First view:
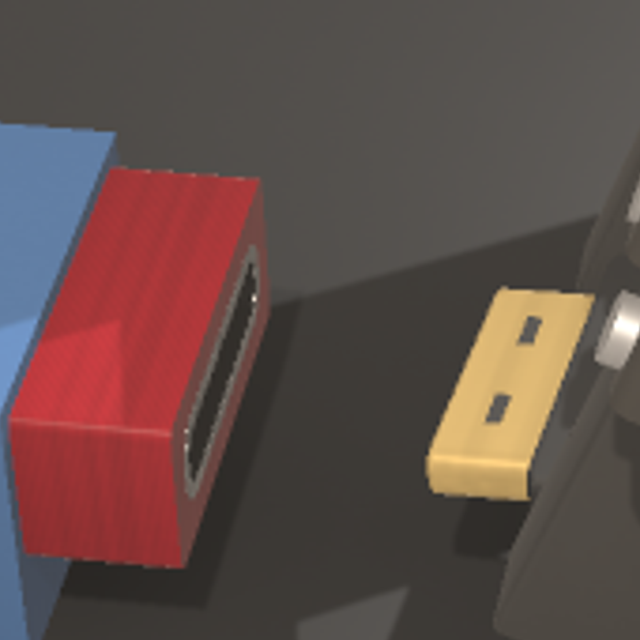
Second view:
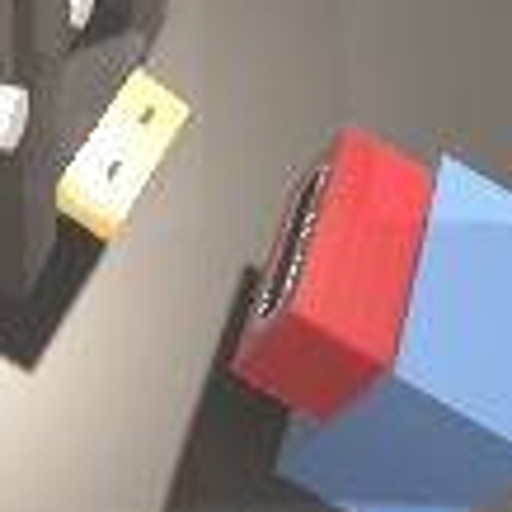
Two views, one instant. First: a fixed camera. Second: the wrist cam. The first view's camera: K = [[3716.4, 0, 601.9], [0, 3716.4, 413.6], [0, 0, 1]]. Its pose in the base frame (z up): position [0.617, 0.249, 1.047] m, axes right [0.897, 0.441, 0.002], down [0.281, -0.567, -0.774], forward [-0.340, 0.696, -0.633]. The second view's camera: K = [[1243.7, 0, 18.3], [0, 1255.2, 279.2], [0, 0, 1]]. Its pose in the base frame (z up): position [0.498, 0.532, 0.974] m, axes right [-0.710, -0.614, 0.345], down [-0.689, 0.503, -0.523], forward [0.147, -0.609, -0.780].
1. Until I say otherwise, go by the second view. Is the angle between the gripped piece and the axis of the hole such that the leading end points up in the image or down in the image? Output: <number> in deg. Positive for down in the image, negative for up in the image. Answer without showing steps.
7
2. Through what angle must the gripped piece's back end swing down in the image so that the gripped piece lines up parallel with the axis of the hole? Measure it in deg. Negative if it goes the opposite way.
7
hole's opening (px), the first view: (223, 368)
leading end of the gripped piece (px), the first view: (466, 387)
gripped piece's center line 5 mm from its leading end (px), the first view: (532, 393)
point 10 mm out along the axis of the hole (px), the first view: (358, 380)
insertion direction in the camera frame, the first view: [-0.99, -0.09, 0.10]
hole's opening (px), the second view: (291, 243)
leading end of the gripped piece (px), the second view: (149, 172)
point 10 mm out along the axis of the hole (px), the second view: (214, 198)
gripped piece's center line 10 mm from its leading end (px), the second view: (77, 118)
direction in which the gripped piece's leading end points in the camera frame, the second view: [0.81, 0.59, 0.06]
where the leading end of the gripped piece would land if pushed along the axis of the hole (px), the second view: (286, 252)
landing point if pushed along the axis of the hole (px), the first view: (226, 367)
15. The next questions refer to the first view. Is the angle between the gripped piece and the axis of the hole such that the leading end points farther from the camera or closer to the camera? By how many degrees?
7 deg farther
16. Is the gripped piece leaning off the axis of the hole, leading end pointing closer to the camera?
no
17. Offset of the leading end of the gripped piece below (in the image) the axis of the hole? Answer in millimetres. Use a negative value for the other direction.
-0.1
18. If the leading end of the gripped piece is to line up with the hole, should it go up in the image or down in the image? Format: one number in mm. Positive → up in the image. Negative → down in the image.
-0.1
